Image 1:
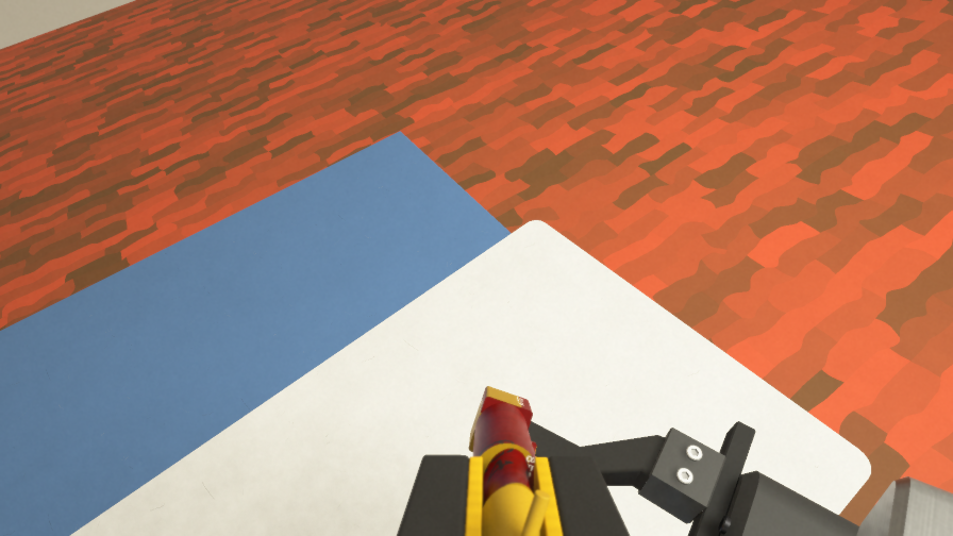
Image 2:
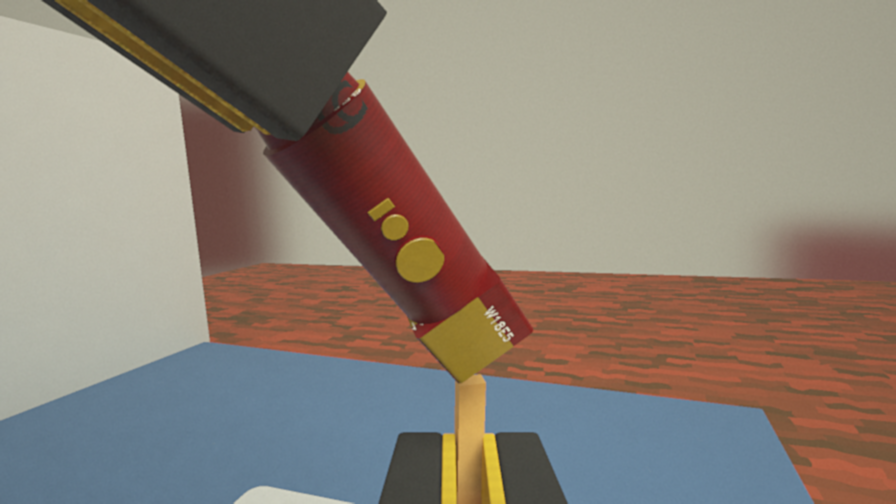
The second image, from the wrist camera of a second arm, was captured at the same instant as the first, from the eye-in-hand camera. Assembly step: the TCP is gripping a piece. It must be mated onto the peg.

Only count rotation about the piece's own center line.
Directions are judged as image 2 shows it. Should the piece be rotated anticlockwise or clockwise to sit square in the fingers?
anticlockwise

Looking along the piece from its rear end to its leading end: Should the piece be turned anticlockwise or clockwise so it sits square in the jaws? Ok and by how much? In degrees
anticlockwise, 18°

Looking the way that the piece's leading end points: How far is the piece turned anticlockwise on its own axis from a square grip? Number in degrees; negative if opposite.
-18

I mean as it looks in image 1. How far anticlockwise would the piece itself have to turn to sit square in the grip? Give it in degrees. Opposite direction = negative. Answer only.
18
